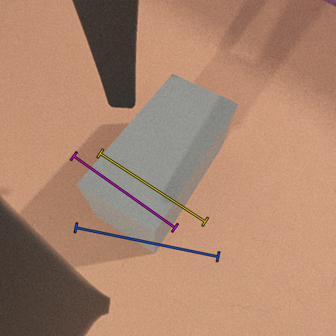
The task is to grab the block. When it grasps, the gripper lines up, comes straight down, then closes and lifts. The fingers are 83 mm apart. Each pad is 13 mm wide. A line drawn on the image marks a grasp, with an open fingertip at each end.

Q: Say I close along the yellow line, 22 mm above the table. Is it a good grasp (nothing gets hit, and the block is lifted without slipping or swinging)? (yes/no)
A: yes
